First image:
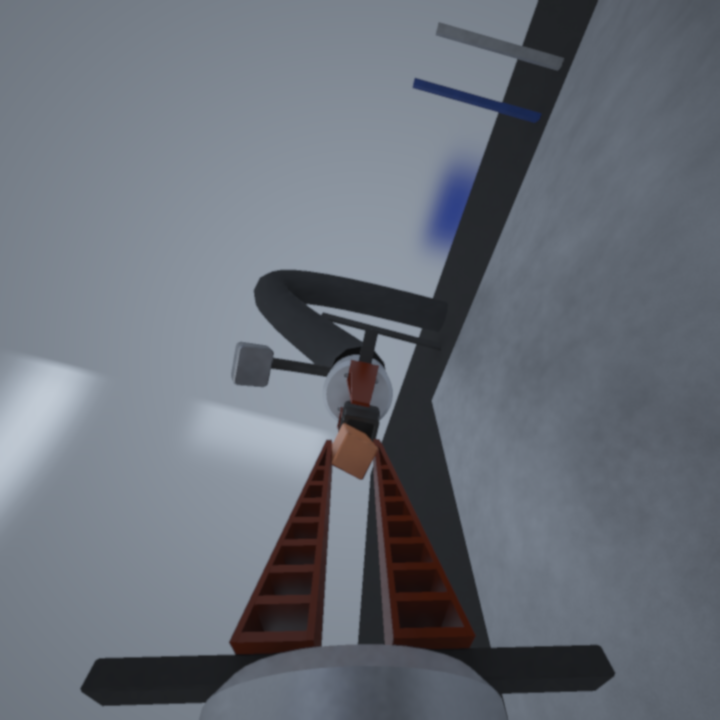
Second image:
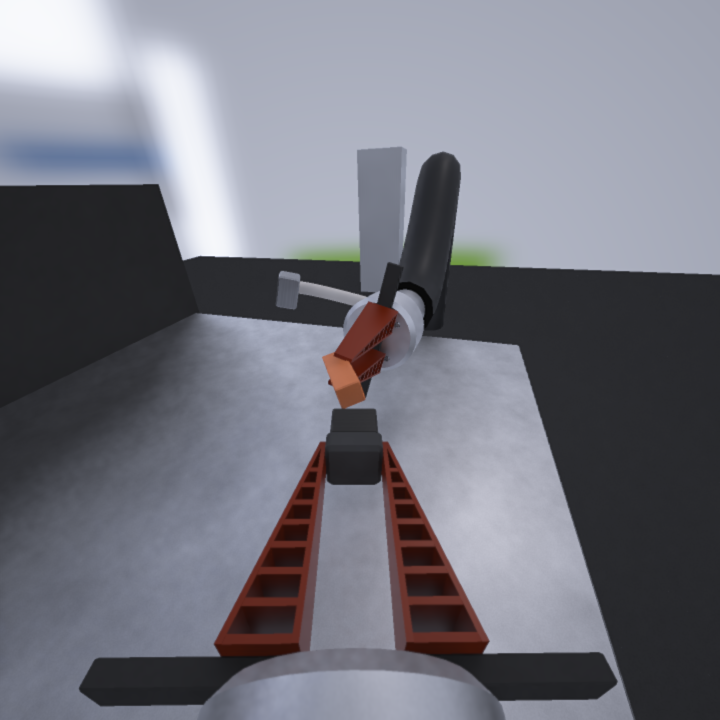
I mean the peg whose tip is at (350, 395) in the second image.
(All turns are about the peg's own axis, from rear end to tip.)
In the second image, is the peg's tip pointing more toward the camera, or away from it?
Toward

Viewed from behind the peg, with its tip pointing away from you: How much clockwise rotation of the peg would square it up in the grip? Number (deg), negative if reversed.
-28.0

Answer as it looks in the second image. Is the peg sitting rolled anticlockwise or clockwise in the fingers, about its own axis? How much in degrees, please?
Anticlockwise, 28.0°

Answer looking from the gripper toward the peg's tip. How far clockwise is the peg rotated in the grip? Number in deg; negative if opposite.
28.0
